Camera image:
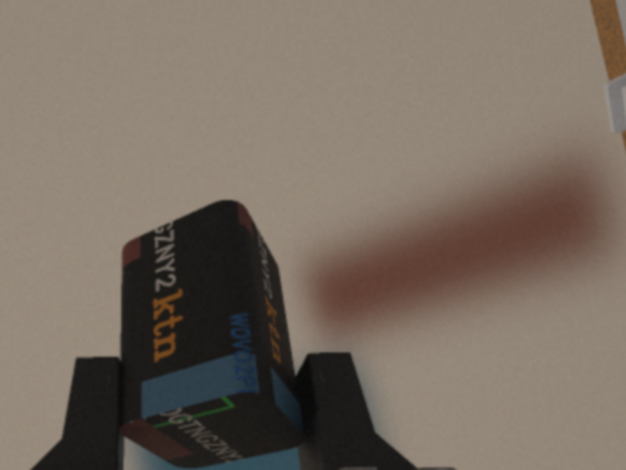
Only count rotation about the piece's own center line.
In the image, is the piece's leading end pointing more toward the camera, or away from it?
away

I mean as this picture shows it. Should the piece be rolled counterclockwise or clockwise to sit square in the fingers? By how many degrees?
30° clockwise
